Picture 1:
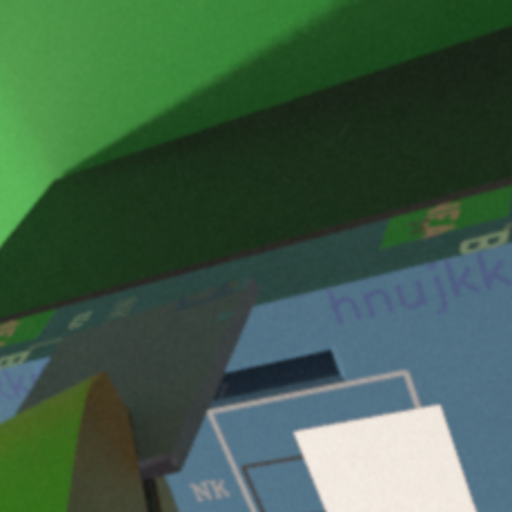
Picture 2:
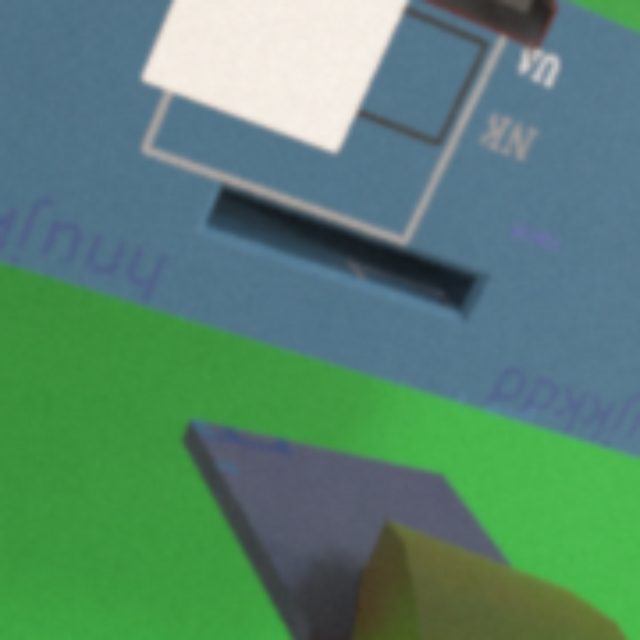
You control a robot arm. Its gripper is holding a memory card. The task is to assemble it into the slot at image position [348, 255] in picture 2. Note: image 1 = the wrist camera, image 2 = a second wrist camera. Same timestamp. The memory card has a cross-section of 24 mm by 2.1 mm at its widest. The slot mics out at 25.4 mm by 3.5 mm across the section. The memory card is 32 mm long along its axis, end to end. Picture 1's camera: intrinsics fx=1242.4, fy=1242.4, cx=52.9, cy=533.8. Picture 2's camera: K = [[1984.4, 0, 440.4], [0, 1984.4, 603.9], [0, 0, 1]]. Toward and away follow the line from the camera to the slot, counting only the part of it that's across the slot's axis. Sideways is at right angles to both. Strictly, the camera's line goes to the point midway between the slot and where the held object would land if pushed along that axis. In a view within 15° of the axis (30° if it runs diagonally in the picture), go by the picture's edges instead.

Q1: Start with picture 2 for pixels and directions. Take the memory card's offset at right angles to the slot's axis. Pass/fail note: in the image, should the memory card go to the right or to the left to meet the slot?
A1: To the right
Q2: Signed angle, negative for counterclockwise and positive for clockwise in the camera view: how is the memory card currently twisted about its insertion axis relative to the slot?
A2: -3.5°
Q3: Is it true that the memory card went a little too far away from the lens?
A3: Yes
